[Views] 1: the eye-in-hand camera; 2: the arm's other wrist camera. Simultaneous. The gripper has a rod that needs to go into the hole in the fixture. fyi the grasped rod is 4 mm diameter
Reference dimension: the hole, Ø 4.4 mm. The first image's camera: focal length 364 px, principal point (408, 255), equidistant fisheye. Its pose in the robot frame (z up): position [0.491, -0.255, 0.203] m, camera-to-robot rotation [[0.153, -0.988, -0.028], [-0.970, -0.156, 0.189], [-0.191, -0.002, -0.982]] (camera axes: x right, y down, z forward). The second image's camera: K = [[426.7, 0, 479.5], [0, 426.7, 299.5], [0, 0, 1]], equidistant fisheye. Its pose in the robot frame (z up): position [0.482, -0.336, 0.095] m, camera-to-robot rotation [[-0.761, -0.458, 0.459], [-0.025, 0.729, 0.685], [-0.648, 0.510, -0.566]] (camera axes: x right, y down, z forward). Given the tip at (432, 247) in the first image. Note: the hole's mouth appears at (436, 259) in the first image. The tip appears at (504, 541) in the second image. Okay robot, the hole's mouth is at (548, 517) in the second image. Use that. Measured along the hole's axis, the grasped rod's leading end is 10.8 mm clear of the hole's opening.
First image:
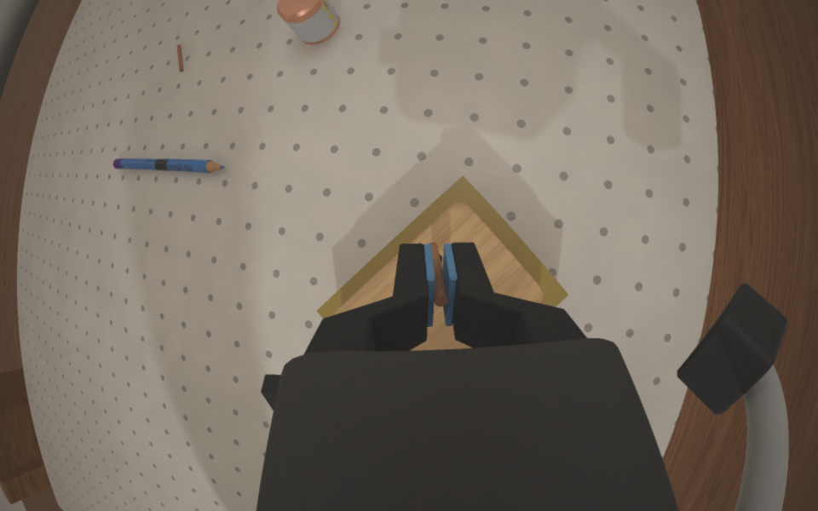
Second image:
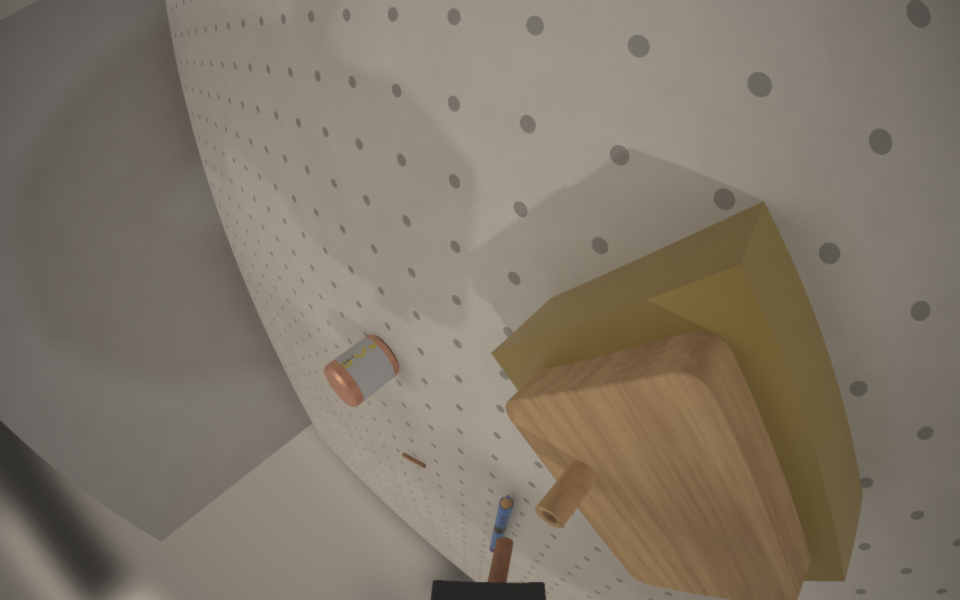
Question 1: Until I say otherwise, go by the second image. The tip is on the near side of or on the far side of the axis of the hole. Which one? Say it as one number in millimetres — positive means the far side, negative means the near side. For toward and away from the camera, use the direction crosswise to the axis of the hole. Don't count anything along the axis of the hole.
+1.4

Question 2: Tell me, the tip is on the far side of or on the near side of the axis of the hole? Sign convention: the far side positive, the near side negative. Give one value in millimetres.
+1.4

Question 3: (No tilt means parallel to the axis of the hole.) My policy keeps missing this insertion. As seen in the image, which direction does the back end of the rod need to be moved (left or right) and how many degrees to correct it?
Left, 26 degrees

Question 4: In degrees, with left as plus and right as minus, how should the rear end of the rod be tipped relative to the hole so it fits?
+26°

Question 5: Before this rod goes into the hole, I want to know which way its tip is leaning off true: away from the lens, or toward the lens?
Away from the lens

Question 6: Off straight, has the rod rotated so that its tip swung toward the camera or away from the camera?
Away from the camera
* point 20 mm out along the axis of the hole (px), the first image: (430, 259)
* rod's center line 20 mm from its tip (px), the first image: (437, 276)
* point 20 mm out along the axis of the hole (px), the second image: (494, 581)
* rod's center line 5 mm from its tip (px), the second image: (501, 559)
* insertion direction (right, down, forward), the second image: [0.65, -0.51, 0.57]
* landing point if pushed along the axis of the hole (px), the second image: (533, 508)
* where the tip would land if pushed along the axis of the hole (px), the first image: (435, 247)

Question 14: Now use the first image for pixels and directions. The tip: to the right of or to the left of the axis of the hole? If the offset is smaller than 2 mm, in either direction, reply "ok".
ok
